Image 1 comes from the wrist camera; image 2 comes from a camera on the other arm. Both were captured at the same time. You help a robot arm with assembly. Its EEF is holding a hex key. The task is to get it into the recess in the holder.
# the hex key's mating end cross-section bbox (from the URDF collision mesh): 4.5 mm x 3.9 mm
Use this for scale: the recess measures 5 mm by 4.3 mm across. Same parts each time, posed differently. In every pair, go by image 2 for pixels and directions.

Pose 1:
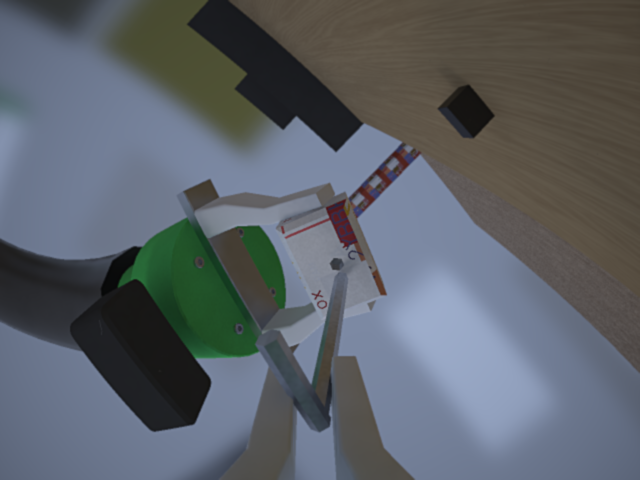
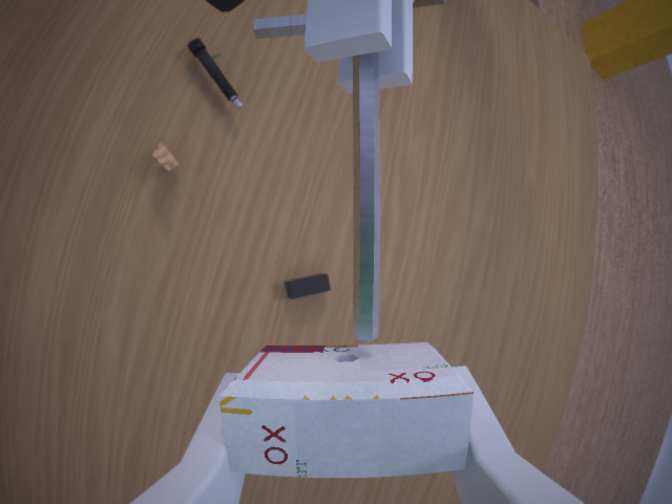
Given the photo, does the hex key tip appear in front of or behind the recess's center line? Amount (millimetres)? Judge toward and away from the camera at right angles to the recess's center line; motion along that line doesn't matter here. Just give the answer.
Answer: 0.2 mm behind
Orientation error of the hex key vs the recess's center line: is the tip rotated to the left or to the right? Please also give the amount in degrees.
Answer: 2° left
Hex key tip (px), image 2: [365, 337]
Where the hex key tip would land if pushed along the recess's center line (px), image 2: [365, 357]

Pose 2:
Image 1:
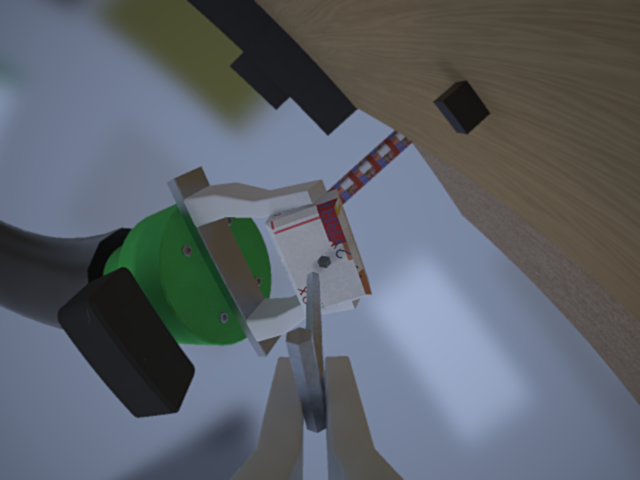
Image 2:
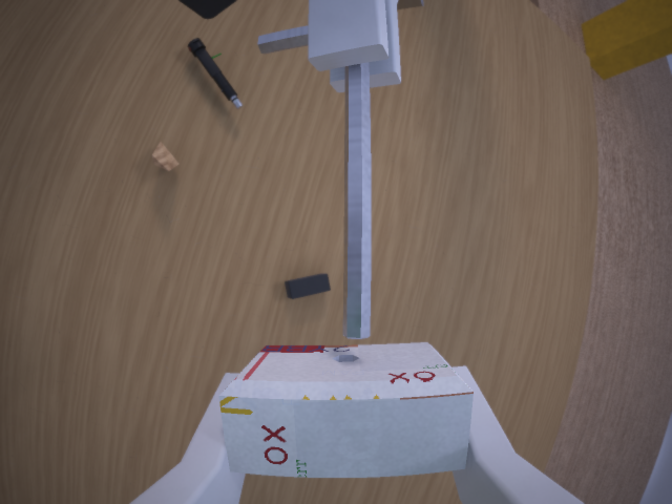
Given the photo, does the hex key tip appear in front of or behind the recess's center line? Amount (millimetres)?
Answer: 4.5 mm in front
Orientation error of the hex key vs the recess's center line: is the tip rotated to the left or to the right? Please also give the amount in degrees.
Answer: 2° left
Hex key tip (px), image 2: [356, 337]
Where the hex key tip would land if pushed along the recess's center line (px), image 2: [356, 365]

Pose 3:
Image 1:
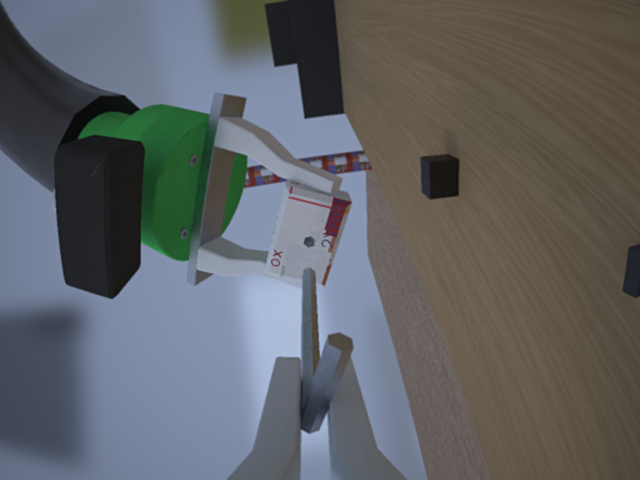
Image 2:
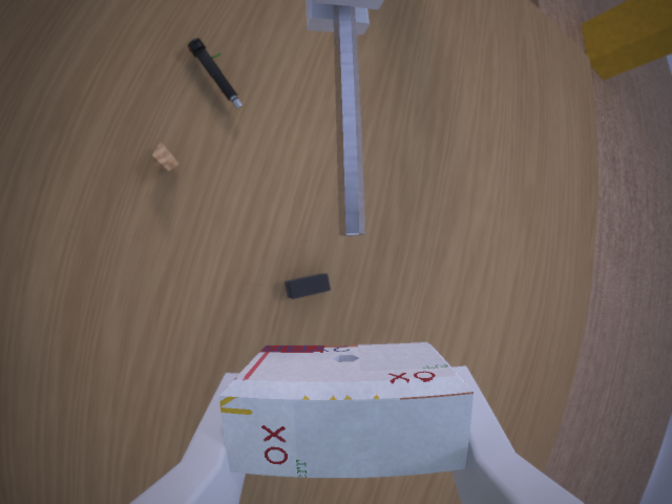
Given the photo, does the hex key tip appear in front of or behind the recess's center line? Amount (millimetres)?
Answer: 0.1 mm in front
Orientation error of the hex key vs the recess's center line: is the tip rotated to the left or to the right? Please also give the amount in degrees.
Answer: 0°
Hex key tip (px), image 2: [352, 235]
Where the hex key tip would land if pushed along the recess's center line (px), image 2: [354, 358]

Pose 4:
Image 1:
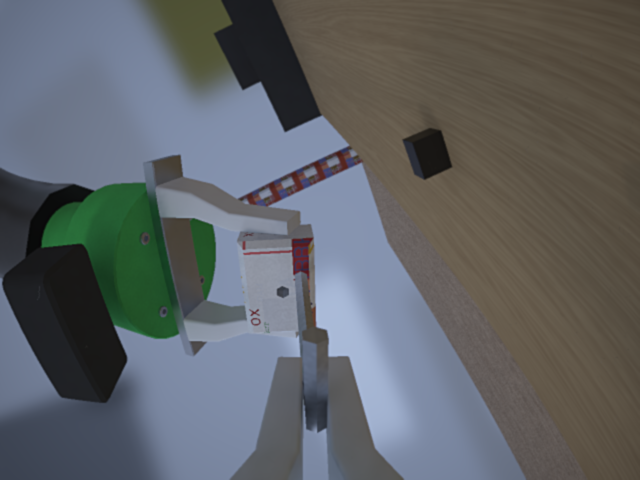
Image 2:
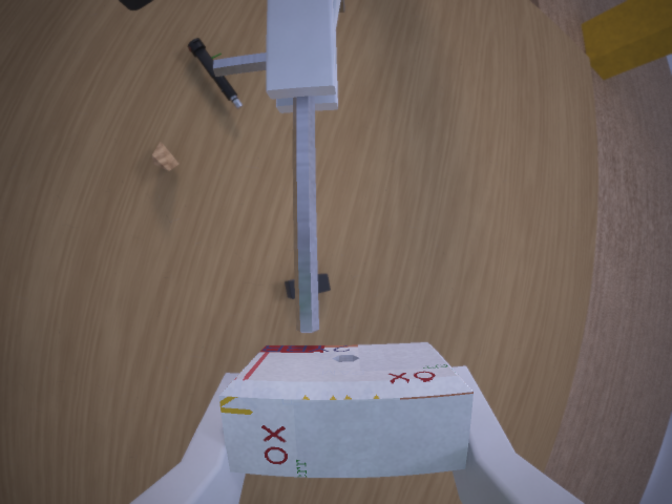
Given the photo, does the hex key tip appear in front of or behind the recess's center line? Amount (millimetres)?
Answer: 6.9 mm behind
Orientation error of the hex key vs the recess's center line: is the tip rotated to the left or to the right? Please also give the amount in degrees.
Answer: 0°
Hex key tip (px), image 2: [307, 330]
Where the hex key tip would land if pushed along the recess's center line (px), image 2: [308, 349]

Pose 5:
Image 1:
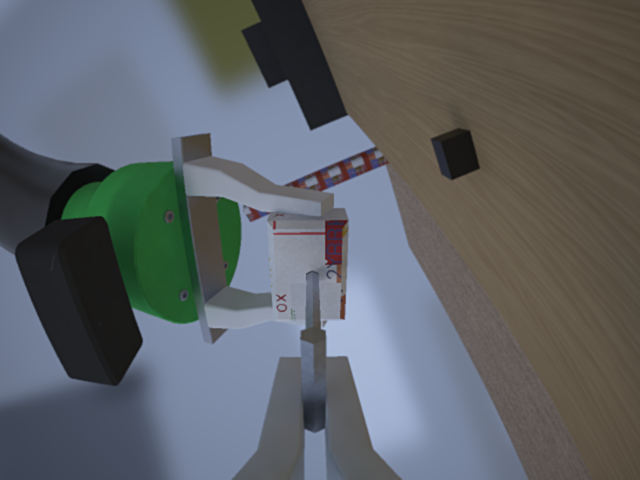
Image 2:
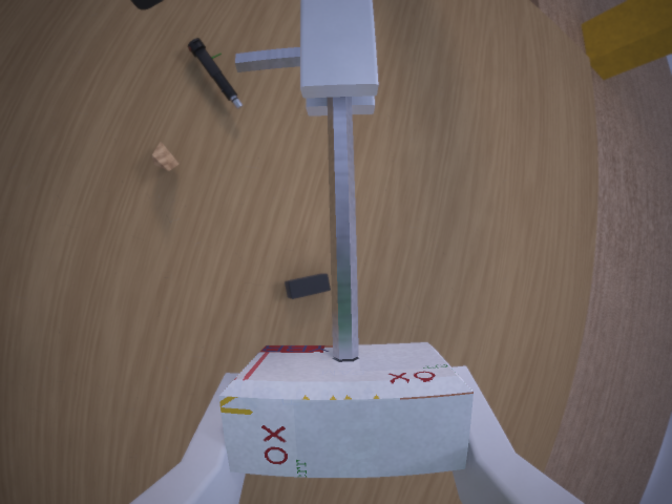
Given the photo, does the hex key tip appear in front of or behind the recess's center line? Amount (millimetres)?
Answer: 0.0 mm
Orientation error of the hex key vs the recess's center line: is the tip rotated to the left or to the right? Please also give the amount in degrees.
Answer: 0°
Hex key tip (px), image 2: [345, 357]
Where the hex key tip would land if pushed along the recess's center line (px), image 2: [345, 358]
